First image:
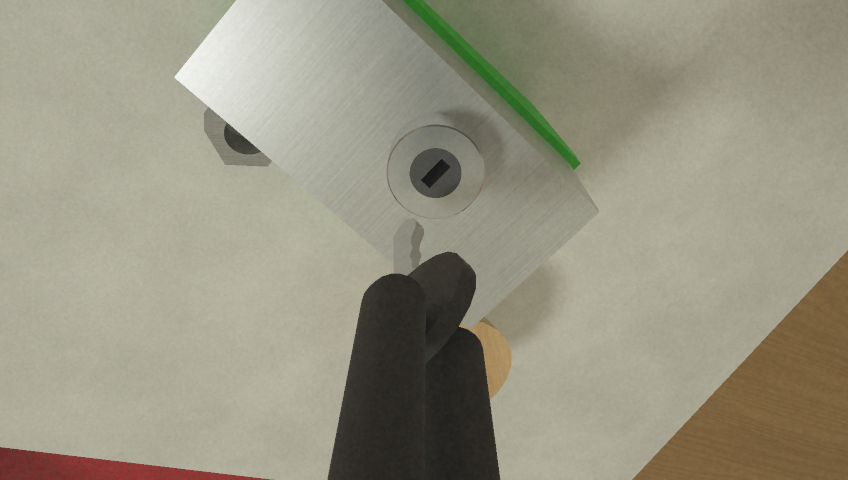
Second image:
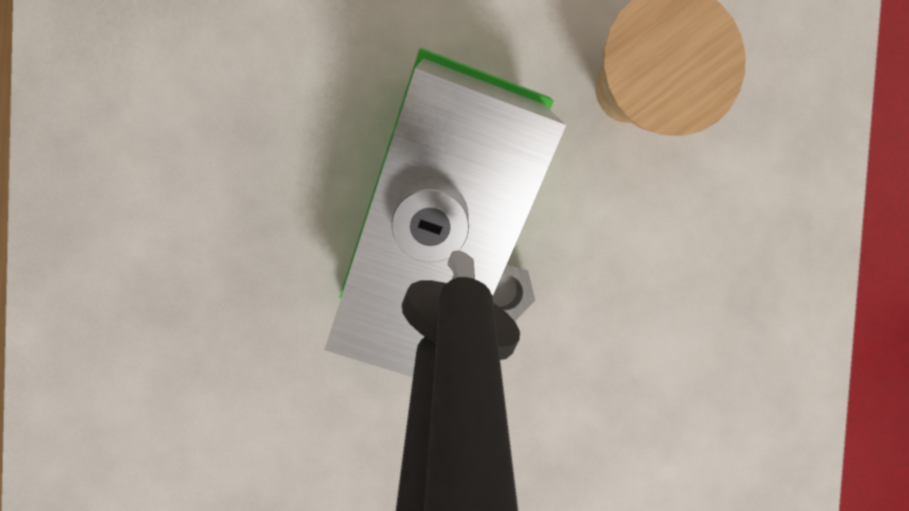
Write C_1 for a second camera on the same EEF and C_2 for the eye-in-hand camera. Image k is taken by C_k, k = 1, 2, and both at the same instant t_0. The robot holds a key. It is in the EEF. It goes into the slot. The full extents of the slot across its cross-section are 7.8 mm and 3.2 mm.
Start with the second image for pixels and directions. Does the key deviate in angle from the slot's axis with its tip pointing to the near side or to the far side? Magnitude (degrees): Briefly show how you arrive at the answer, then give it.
Tip at (460, 255)
10 mm back along its center line: (460, 266)
If it were straight, that would be at (460, 268)
The difference has a component of 1.9 px to the near side
At about 3.25 px/mm, that's 1.9 / 3.25 = 0.6 mm
Its rear end leans asin(0.6 / 10) = 3° that way, so its tip points to the far side
Answer: far side, 3°
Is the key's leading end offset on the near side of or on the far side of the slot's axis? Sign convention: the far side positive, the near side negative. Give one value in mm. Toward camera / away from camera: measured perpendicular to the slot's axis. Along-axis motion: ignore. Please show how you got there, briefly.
The second image: tip at (460, 255), slot at (430, 227)
The first image: tip at (407, 225), slot at (435, 173)
Let g be the gap along the axis, d the offset away from the second image's camera, and s the offset to the right in the second image
s ≈ 9.9 mm
In the second image it looks 7.2 mm out along the axis: 0.33 g + 0.94 d - 0.07 s = 7.2
In the first image it looks 12.2 mm out along the axis: 0.29 g - 0.45 d + 0.85 s = 12.2
Solving: g = 16.9 mm, d = 2.5 mm
Answer: 2.5
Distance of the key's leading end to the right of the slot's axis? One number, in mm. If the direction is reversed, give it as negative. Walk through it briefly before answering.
Tip at (460, 255), slot at (430, 227)
Gap along the axis ≈ 16.8 mm
Pushed straight in, it lands at (460, 235)
Its miss has a component of 30.6 px right
Scale that way ≈ 3.09 px/mm
Offset = 30.6 / 3.09 = 9.9 mm
Answer: 9.9
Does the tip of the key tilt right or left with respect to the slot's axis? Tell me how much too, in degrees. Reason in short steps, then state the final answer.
Tip at (460, 255)
10 mm back along its center line: (460, 266)
If it were straight, that would be at (460, 268)
The difference has a component of 0.2 px left
At about 3.54 px/mm, that's 0.2 / 3.54 = 0.1 mm
Its rear end leans asin(0.1 / 10) = 1° that way, so its tip points right
Answer: right, 1°
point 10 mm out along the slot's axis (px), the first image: (435, 185)
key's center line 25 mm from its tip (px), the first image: (410, 271)
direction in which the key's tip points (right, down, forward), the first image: [-0.04, -0.40, 0.92]
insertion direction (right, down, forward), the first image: [0.01, -0.38, 0.93]
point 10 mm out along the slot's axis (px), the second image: (428, 237)
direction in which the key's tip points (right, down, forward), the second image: [0.01, -0.32, 0.95]
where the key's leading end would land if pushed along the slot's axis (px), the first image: (409, 202)
